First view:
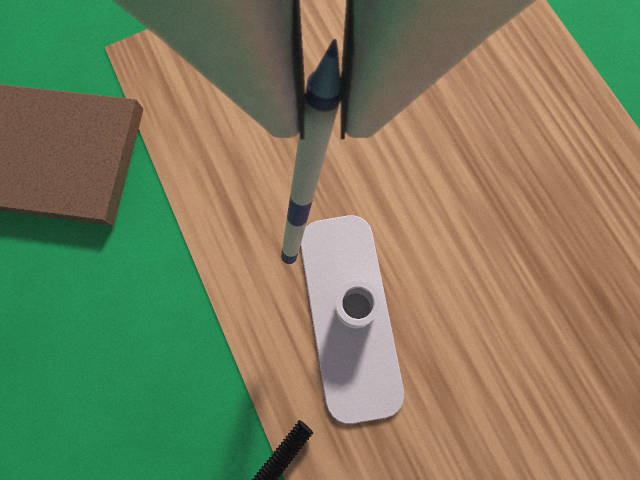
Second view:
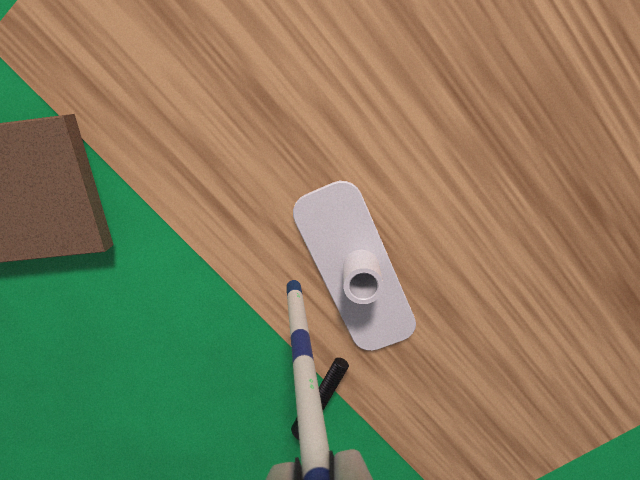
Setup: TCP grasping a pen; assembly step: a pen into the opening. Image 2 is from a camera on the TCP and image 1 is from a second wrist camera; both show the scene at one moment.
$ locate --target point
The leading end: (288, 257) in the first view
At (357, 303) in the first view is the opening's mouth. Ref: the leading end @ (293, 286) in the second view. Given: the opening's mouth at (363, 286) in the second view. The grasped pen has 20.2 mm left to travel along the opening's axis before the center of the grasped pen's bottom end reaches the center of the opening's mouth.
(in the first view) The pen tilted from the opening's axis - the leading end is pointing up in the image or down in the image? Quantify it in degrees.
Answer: Down, 3 degrees
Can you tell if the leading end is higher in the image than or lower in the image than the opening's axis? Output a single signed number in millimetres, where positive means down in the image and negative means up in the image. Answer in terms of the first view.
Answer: -18.3
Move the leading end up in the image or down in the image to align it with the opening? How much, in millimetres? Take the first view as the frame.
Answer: Down, 18.3 mm
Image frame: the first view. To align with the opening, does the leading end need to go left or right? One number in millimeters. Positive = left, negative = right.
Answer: -31.0
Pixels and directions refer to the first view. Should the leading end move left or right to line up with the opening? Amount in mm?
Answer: Right, 31.0 mm
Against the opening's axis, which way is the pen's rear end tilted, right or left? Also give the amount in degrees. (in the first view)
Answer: Right, 9 degrees
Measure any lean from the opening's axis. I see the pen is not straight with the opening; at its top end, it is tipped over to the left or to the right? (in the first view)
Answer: It is tipped to the right.
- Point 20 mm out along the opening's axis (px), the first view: (360, 298)
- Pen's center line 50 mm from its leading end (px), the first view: (297, 218)
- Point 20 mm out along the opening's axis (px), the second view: (365, 305)
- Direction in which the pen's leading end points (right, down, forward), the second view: [-0.10, -0.26, 0.96]
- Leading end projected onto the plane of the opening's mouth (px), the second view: (296, 268)
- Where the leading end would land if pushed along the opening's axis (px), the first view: (293, 265)
